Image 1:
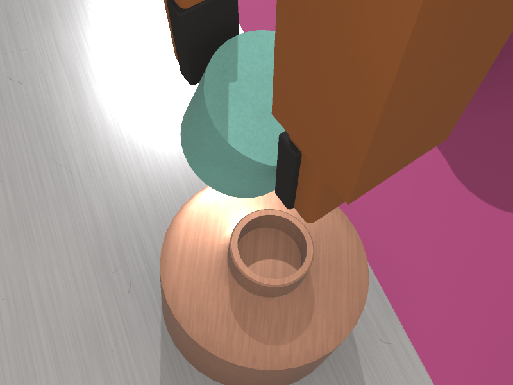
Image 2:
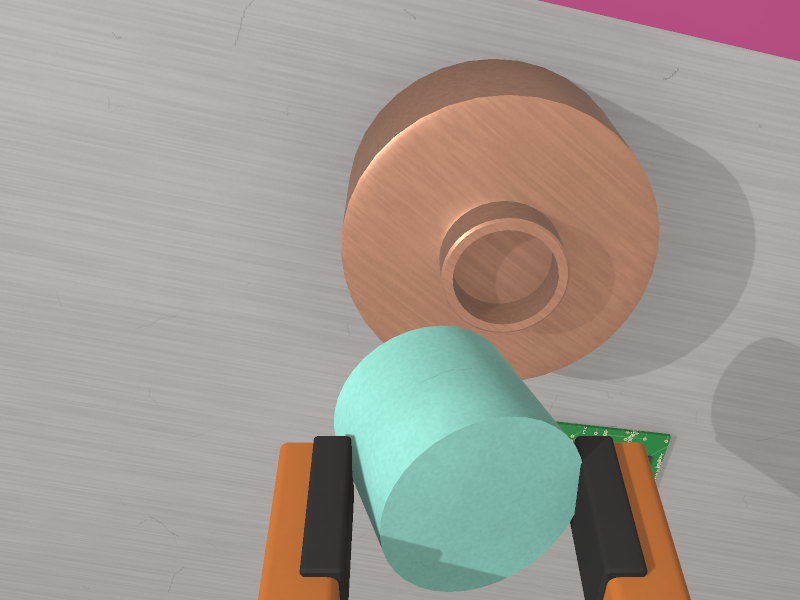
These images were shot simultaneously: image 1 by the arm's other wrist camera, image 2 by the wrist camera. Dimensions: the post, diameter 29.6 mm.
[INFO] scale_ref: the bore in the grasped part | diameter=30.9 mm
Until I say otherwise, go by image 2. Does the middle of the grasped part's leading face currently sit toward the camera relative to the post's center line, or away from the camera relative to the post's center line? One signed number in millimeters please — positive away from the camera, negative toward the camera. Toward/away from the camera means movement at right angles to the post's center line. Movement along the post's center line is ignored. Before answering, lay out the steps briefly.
Image 2: leading end at (423, 406), post at (505, 278)
Image 1: leading end at (240, 139), post at (272, 245)
Let g be the gap along the axis, d the offset away from image 2's camera, and s the offset to the right in image 2
s ≈ -20.2 mm
In image 2 it looks 20.0 mm out along the axis: 0.47 g + 0.87 d + 0.1 s = 20.0
In image 1 it looks 25.4 mm out along the axis: 0.45 g - 0.8 d - 0.4 s = 25.4
Solving: g = 42.6 mm, d = 2.3 mm
So: +2.3

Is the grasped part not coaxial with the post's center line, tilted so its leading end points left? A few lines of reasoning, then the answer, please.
Leading end at (423, 406)
20 mm back along its center line: (463, 472)
If it were straight, that would be at (426, 477)
The difference has a component of 36.6 px right
At about 5.94 px/mm, that's 36.6 / 5.94 = 6.2 mm
Its tail end leans asin(6.2 / 20) = 18° that way, so its leading end points left
So: Yes

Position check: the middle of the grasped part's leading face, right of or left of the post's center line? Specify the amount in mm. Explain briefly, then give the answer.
Leading end at (423, 406), post at (505, 278)
Gap along the axis ≈ 42.0 mm
Pushed straight on, it lands at (419, 299)
Its miss has a component of 88.2 px left
Scale that way ≈ 4.36 px/mm
Offset = 88.2 / 4.36 = 20.2 mm
So: Left, 20.2 mm
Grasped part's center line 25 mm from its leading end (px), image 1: (269, 103)
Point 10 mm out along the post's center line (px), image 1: (277, 232)
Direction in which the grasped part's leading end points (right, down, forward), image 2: [-0.31, -0.45, 0.84]
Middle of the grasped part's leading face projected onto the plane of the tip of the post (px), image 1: (228, 209)

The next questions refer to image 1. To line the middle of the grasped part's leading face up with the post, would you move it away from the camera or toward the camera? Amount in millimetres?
Toward, 9.2 mm

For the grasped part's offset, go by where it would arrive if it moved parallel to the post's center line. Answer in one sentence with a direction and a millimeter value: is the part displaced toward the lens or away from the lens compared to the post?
It is displaced 9.2 mm away from the lens.
